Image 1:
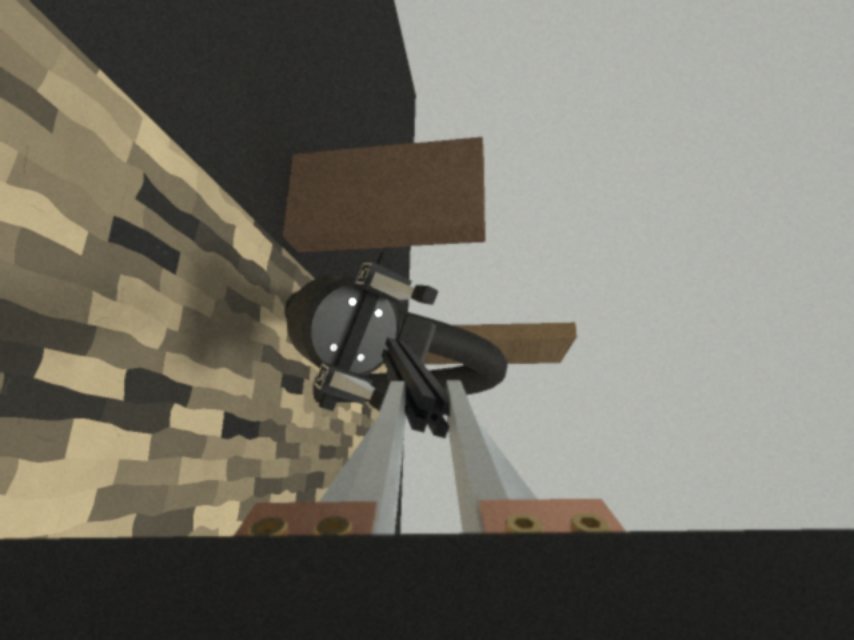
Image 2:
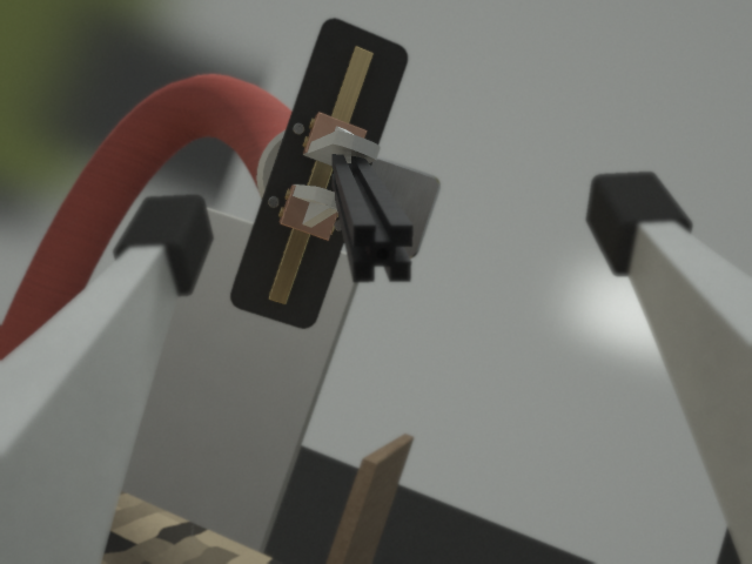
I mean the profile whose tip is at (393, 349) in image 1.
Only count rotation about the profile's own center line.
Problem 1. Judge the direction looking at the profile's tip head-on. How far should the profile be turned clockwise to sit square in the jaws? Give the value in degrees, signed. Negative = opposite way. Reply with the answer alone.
+20

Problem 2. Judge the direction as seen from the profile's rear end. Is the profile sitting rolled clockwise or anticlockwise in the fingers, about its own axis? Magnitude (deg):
20° clockwise
